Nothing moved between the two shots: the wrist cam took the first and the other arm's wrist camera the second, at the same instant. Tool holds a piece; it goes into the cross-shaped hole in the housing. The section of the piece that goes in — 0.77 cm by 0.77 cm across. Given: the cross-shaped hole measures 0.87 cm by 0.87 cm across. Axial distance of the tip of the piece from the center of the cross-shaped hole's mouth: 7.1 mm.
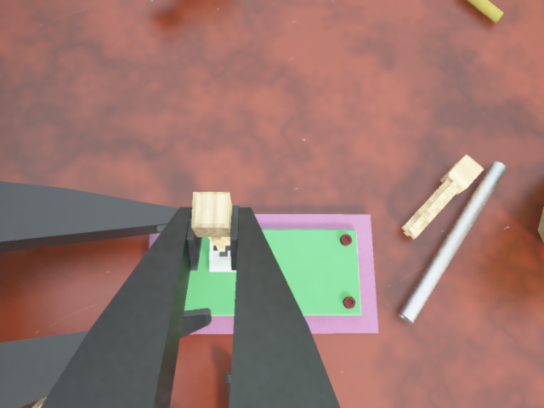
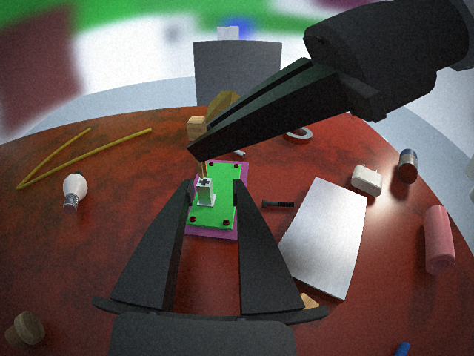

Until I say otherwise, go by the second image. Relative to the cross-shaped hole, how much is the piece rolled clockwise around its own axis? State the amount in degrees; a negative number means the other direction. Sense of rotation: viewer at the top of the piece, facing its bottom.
0
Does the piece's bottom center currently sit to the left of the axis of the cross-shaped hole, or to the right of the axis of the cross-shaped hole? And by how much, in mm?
left, 0.4 mm
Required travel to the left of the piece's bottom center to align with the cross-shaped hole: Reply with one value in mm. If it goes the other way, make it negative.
-0.4
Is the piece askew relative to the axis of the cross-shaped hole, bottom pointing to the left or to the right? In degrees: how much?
0°
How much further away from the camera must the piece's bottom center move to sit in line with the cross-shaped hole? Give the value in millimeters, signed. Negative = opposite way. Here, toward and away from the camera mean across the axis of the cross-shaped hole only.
0.1
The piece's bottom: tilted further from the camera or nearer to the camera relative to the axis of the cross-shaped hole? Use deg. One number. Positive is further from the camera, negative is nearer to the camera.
0
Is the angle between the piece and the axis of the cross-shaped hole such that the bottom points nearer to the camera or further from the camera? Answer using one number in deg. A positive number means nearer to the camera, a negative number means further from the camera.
0
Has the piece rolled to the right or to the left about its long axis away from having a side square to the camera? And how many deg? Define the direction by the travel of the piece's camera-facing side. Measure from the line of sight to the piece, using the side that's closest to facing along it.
Hard to tell from this view: probably between 45° left and 5° left. A closer look or another angle would help.
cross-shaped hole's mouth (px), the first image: (223, 246)
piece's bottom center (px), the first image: (222, 242)
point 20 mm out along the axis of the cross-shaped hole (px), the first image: (220, 236)
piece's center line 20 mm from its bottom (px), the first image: (218, 231)
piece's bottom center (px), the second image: (202, 175)
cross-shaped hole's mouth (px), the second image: (204, 182)
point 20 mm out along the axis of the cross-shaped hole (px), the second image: (201, 162)
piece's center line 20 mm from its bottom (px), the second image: (200, 155)
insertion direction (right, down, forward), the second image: [-0.01, 0.77, 0.64]
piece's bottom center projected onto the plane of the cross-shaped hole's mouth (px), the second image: (203, 182)
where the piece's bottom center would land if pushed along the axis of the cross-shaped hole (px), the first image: (223, 245)
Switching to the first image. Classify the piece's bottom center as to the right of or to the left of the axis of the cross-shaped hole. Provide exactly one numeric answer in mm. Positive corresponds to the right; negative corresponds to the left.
-0.2
